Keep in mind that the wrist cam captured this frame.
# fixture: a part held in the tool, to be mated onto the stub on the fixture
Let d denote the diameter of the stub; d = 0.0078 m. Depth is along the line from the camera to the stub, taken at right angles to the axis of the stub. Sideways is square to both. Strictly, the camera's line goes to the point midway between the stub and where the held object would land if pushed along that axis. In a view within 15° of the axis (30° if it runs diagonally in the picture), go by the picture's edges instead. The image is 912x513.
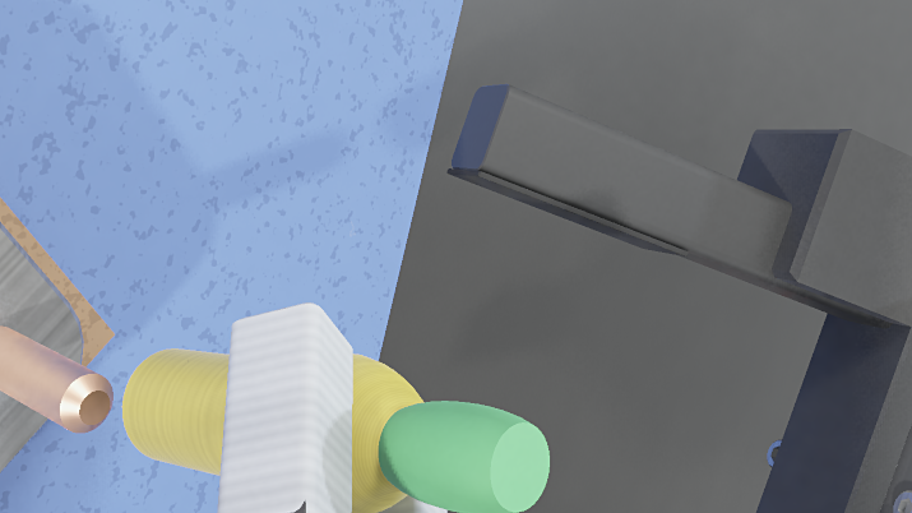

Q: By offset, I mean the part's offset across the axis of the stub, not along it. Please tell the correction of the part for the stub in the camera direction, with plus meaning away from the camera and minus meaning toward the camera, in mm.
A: -5.2 mm
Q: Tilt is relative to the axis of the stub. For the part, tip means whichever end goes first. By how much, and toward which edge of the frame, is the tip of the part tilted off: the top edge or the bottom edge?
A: 8.7° toward the bottom edge
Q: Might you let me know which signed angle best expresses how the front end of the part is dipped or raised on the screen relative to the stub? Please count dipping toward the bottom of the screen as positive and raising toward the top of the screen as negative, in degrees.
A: +8.7°
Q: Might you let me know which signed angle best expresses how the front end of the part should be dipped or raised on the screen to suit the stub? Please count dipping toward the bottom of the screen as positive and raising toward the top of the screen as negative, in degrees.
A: -8.7°
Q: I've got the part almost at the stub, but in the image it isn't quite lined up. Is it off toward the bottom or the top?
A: top
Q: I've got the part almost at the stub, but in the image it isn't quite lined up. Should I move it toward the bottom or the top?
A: bottom
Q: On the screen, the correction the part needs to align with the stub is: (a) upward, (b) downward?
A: (b) downward
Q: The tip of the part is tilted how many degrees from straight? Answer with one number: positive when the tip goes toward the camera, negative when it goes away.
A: -12.1°
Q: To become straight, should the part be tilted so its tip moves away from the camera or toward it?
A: It should be tilted so its tip moves toward the camera.
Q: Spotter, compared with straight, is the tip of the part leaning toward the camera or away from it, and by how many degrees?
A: Away from the camera, 12.1°
